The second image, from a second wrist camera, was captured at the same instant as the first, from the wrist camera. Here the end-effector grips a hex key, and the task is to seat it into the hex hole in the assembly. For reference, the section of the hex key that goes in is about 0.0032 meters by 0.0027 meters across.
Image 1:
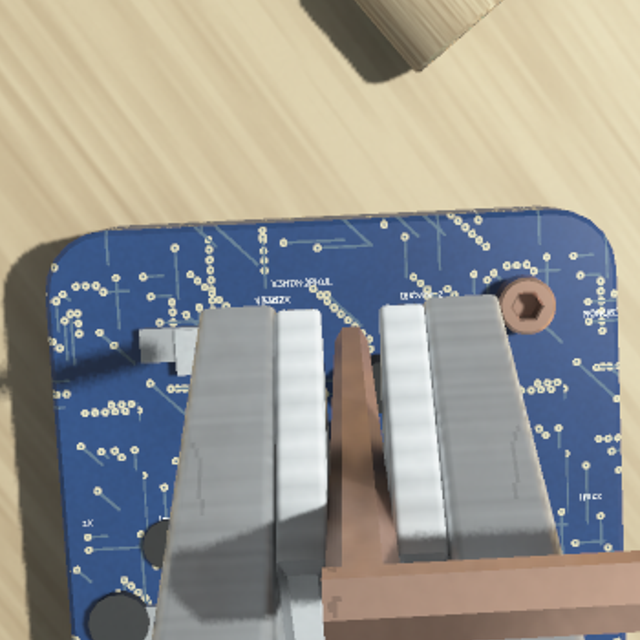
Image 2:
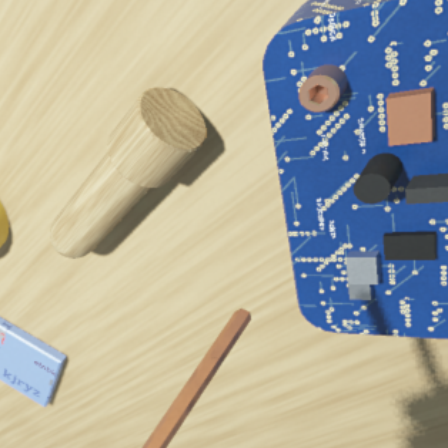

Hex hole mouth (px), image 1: (527, 306)
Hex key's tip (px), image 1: (351, 340)
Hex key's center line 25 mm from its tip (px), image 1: (353, 381)
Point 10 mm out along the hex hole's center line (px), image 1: (538, 315)
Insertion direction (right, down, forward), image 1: [-0.03, -0.13, 0.99]
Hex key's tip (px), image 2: (243, 314)
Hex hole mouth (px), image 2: (318, 95)
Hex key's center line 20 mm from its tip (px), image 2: (196, 385)
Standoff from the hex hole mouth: 39 mm
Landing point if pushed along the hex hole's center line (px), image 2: (319, 200)
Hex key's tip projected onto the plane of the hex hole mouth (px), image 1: (349, 300)

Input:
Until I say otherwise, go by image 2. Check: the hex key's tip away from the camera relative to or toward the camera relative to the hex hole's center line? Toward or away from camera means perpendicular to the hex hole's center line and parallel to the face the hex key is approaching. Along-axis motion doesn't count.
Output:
Away

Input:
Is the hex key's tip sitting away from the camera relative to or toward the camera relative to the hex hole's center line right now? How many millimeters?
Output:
18 mm away

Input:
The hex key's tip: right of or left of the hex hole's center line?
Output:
Right

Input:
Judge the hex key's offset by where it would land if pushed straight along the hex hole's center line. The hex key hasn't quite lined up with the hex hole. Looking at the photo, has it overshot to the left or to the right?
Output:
It has overshot to the right.

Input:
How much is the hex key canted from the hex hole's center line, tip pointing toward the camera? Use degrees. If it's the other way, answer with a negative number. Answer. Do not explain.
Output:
0

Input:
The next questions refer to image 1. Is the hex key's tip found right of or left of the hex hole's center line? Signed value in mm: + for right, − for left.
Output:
-22

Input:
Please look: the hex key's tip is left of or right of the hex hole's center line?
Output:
Left
